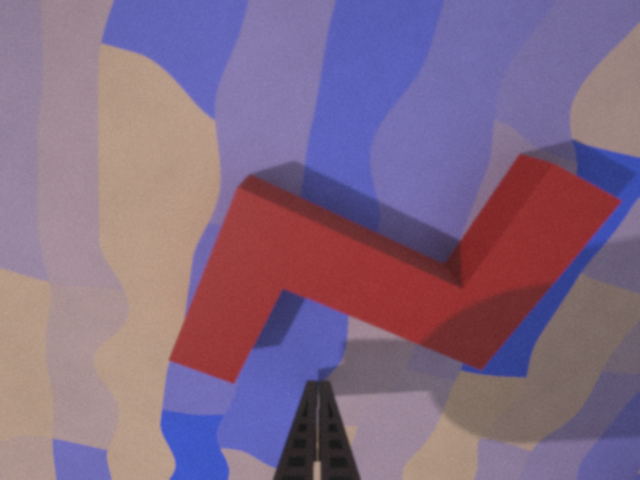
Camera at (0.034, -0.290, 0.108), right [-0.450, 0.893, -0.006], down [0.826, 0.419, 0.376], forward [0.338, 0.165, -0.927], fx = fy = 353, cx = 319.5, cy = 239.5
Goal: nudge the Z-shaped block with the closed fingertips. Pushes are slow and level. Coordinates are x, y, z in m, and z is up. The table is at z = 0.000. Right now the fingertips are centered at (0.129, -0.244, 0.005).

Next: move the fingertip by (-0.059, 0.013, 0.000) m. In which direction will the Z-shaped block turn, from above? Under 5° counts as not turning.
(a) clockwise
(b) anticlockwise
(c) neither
b

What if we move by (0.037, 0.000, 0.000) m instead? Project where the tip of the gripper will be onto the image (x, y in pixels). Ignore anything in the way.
(278, 454)

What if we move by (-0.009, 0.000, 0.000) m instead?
(329, 377)
